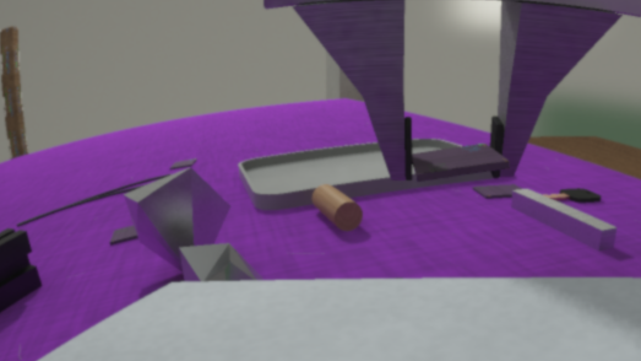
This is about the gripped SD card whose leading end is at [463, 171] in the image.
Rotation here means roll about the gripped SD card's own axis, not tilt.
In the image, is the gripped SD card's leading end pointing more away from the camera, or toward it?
Toward

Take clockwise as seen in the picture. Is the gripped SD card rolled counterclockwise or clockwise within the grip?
Counterclockwise

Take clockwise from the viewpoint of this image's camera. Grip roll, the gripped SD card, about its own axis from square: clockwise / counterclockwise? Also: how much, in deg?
7° counterclockwise

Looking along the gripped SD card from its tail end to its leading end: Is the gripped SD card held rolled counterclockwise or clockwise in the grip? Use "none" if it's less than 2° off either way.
Clockwise
